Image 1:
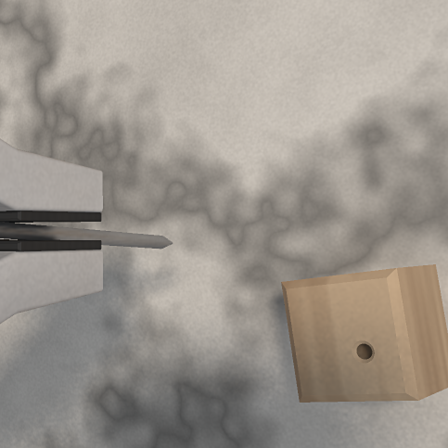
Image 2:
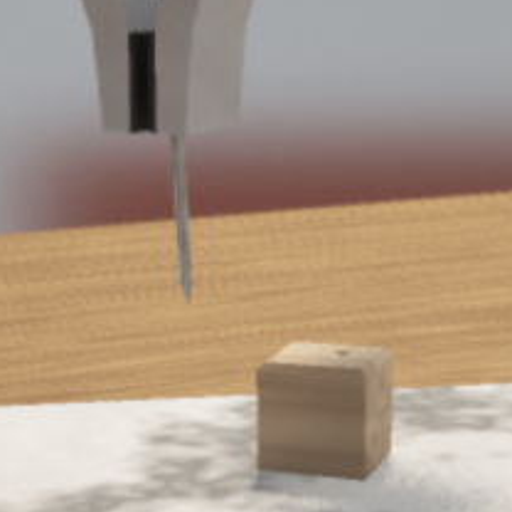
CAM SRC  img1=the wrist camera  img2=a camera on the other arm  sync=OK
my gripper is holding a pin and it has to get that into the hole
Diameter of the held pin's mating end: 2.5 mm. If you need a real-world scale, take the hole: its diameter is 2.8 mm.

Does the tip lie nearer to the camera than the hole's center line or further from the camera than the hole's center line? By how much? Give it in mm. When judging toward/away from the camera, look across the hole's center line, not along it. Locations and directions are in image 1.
further, 27 mm
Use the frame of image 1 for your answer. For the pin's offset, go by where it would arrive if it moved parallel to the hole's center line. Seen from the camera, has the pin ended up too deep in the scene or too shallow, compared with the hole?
Too deep
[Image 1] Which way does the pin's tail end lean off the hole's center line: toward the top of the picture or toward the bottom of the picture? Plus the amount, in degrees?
up, 3°
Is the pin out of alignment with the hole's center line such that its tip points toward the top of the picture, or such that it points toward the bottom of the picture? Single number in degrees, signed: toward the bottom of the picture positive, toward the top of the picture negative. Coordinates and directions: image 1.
3
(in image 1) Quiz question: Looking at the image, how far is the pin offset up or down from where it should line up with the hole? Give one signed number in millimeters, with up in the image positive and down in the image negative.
+24 mm
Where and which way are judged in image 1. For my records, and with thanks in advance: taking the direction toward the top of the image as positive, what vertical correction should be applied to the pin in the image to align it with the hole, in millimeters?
-24 mm
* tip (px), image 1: (172, 243)
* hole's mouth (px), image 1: (363, 351)
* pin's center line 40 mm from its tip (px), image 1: (32, 232)
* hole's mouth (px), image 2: (341, 352)
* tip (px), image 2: (187, 303)
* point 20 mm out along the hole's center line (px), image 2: (341, 258)
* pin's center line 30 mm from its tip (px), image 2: (177, 152)
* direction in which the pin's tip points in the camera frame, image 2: [0.08, 0.98, 0.18]
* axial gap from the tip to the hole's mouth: 15 mm
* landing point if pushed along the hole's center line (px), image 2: (189, 374)
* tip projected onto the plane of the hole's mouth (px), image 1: (211, 242)
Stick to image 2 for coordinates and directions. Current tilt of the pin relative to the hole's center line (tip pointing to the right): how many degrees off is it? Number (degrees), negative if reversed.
3
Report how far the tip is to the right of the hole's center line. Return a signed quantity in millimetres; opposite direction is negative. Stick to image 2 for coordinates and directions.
-31
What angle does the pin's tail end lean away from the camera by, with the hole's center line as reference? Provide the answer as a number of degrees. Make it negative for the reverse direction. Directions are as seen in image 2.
1
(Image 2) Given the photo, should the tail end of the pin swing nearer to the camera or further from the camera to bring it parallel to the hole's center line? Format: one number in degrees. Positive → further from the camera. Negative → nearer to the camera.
-1
